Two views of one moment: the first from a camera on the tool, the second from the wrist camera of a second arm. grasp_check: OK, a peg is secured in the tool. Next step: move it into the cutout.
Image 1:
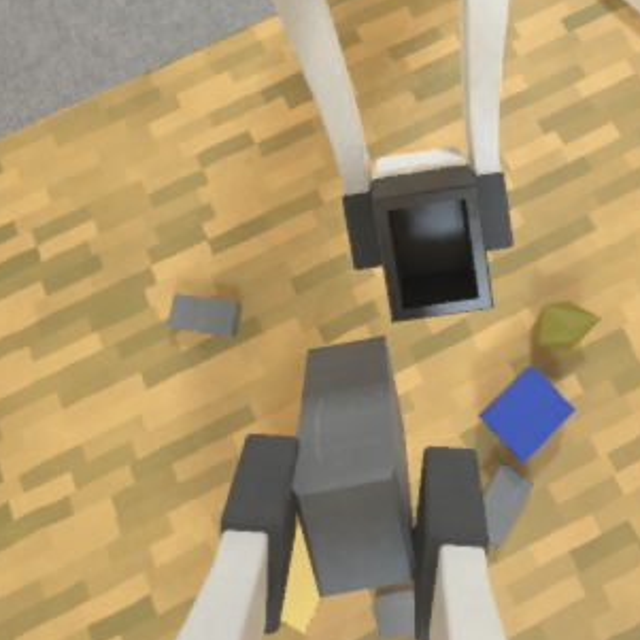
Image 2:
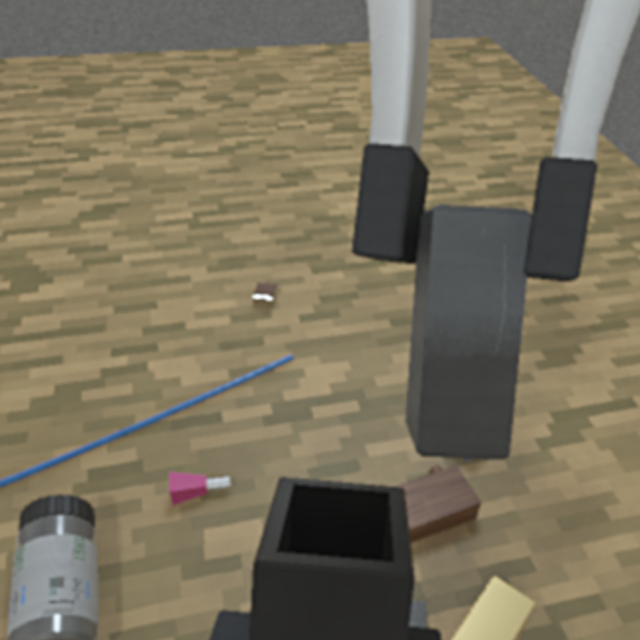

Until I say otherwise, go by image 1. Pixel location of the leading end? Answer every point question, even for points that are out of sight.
(356, 385)
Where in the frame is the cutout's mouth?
(433, 255)
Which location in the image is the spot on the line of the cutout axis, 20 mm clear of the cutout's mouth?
(441, 299)
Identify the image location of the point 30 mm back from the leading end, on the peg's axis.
(356, 522)
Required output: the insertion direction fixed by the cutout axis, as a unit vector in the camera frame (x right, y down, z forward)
[0.00, -0.19, 0.98]
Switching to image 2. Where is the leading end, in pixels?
(452, 442)
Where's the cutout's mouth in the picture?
(338, 519)
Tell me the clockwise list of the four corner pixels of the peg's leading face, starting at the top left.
(410, 427), (479, 430), (501, 460), (421, 456)
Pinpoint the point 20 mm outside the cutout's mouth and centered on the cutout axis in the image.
(353, 357)
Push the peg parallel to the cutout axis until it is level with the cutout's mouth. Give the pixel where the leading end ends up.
(449, 466)
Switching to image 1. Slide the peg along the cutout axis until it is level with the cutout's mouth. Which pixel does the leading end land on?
(358, 374)
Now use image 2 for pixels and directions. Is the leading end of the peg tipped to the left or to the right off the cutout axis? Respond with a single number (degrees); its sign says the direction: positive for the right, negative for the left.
2
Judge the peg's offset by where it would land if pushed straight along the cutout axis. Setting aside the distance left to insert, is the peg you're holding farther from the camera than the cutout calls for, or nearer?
Farther
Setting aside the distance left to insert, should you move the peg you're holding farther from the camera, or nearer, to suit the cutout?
Nearer
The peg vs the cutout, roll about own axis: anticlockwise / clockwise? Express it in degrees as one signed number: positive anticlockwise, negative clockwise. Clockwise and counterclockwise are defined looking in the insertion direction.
2
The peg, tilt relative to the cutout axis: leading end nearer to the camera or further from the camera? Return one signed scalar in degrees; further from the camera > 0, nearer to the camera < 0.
-6
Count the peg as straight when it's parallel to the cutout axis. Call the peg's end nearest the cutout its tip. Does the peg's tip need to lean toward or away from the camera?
It needs to lean away from the camera.
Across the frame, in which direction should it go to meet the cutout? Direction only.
left
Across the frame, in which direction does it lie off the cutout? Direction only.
right
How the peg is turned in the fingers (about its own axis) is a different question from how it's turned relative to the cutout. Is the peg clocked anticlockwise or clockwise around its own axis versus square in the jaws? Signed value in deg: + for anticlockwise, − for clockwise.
15
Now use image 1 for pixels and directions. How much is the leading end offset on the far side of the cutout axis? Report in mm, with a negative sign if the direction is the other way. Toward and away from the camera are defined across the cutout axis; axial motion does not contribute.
20.6
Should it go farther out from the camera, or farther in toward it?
Farther in toward the camera, 20.6 mm.
